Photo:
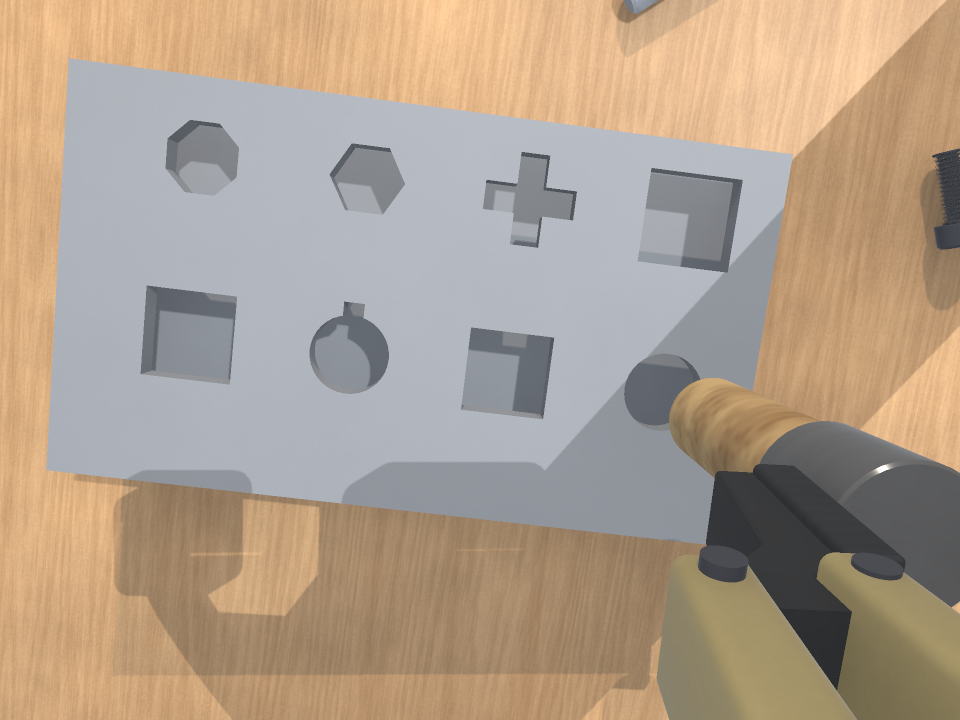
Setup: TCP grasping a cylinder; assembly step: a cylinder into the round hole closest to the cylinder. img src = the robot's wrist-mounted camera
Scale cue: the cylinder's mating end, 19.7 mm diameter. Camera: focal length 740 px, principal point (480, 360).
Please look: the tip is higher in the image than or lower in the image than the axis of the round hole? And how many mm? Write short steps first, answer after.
Tip at (708, 417), round hole at (663, 392)
Gap along the axis ≈ 26.6 mm
Pushed straight in, it lands at (676, 398)
Its miss has a component of 5.6 px toward the bottom of the picture
Scale that way ≈ 3.64 px/mm
Offset = 5.6 / 3.64 = 1.5 mm
So: 1.5 mm lower

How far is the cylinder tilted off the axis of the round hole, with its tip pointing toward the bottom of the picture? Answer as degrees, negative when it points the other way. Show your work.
Tip at (708, 417)
50 mm back along its center line: (805, 478)
If it were straight, that would be at (805, 477)
The difference has a component of 0.9 px toward the bottom of the picture
At about 5.78 px/mm, that's 0.9 / 5.78 = 0.2 mm
Its tail end leans asin(0.2 / 50) = 0° that way
So: 0

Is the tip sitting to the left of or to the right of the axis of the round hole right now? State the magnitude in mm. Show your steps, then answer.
Tip at (708, 417), round hole at (663, 392)
Gap along the axis ≈ 26.6 mm
Pushed straight in, it lands at (676, 398)
Its miss has a component of 13.1 px to the right
Scale that way ≈ 3.67 px/mm
Offset = 13.1 / 3.67 = 3.6 mm
So: 3.6 mm right
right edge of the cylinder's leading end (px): (741, 417)
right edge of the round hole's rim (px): (701, 392)
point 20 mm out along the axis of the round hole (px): (685, 406)
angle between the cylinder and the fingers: 6°
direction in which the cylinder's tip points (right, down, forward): [-0.02, -0.13, 0.99]
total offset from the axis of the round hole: 3.9 mm
